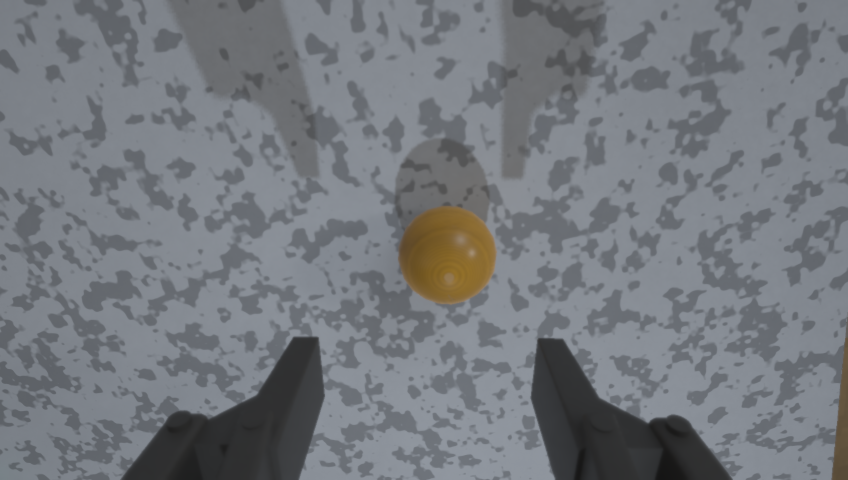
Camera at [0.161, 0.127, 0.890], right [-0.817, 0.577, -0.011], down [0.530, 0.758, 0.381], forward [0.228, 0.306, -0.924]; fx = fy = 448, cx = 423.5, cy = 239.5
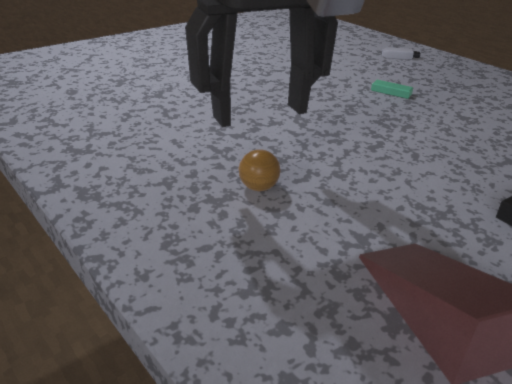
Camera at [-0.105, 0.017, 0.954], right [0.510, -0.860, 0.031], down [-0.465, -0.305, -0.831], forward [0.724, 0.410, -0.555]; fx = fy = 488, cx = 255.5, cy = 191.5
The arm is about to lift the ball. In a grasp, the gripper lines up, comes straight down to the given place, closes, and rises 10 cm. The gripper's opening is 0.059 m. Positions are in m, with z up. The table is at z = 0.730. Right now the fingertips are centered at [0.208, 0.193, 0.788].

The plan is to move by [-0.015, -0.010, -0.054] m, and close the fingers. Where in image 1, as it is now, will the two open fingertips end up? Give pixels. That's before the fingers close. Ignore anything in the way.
[366, 239] and [523, 240]

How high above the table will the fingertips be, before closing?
0.004 m

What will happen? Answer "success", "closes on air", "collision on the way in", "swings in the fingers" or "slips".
success

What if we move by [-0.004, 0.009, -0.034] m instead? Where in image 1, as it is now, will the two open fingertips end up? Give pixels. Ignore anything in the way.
[368, 316] and [535, 317]

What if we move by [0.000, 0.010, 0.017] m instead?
[333, 439] and [569, 441]

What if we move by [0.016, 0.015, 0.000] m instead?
[313, 425] and [512, 427]

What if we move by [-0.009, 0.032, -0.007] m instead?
[414, 408] and [604, 410]

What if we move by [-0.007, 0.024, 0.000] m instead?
[393, 410] and [596, 412]

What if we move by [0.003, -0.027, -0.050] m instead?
[298, 235] and [459, 236]
